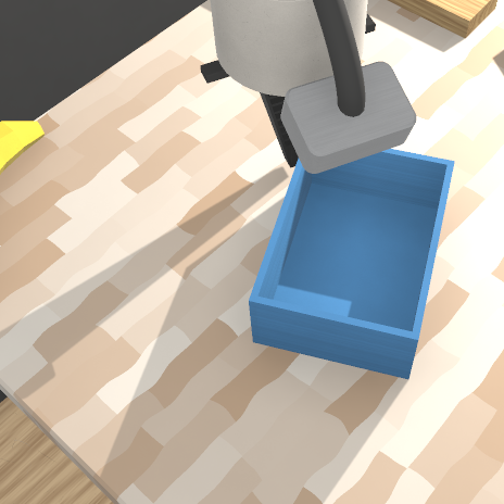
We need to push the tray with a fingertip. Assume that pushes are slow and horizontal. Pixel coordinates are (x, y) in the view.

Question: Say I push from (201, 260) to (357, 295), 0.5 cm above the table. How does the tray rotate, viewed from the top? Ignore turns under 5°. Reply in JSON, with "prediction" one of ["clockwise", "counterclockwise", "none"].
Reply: {"prediction": "counterclockwise"}
